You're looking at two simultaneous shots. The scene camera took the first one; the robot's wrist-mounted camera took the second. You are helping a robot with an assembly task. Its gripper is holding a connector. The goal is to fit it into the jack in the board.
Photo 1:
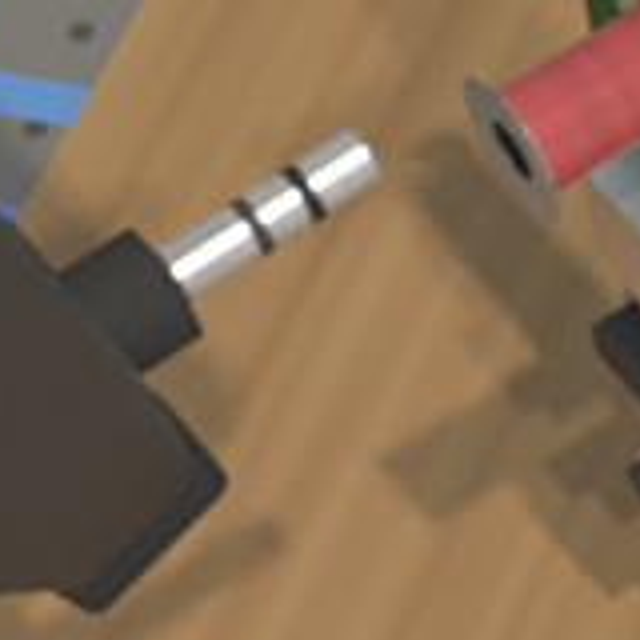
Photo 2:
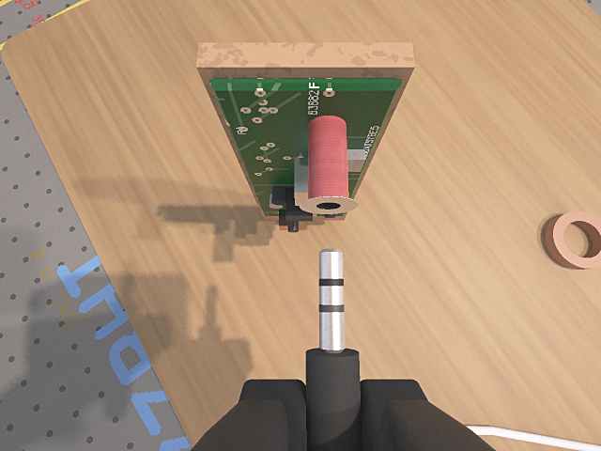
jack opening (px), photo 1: [512, 150]
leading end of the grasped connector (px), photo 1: [369, 151]
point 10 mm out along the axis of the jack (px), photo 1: [370, 235]
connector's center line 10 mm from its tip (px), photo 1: [224, 244]
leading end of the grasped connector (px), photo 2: [330, 249]
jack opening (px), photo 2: [328, 205]
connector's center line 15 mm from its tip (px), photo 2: [332, 359]
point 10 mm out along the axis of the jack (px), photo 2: [329, 265]
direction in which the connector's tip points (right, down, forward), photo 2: [0.00, -0.98, 0.19]
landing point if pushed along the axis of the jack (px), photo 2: [329, 193]
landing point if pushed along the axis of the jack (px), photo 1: [492, 78]

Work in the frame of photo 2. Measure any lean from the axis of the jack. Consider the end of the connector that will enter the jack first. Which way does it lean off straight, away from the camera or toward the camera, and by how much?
Toward the camera, 3°

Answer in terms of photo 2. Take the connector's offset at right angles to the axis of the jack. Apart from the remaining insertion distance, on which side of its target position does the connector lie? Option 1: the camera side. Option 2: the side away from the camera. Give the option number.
1
